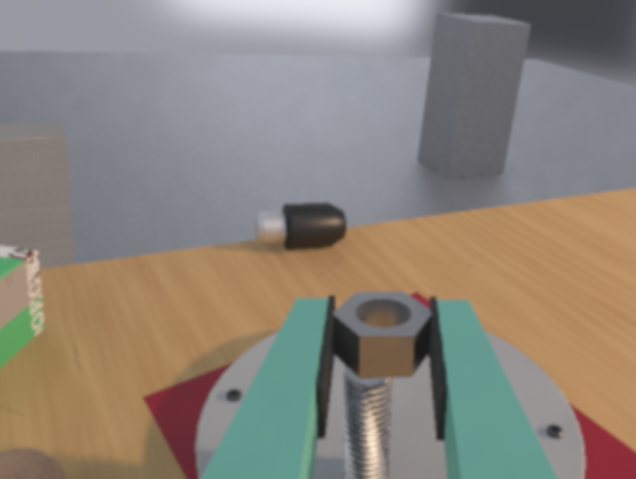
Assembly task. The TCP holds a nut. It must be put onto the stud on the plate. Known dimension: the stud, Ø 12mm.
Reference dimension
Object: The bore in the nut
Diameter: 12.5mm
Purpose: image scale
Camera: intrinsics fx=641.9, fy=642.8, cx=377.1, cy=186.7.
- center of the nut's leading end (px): [381, 353]
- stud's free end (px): [368, 369]
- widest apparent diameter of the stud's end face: 49 px
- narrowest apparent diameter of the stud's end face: 32 px
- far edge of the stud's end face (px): [369, 353]
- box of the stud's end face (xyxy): [344, 353, 393, 385]
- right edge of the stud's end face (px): [393, 370]
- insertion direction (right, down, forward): [-0.03, 0.92, 0.40]
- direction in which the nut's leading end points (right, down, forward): [-0.03, 0.95, 0.31]
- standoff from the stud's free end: 8.6 mm
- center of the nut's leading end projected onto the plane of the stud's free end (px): [380, 383]
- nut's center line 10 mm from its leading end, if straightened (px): [383, 315]
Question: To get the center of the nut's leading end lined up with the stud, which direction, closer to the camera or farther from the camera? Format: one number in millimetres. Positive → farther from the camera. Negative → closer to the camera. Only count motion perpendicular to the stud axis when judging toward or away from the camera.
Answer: 4.9
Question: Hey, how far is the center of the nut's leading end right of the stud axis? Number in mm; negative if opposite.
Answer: 2.8
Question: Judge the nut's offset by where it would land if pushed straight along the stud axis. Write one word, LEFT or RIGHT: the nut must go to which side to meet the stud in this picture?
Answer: LEFT
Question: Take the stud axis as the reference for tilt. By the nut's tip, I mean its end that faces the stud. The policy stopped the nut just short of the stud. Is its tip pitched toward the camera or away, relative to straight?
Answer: Its tip is pitched toward the camera.
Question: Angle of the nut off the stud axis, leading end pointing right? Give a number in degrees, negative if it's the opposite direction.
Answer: 0
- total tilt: 5°
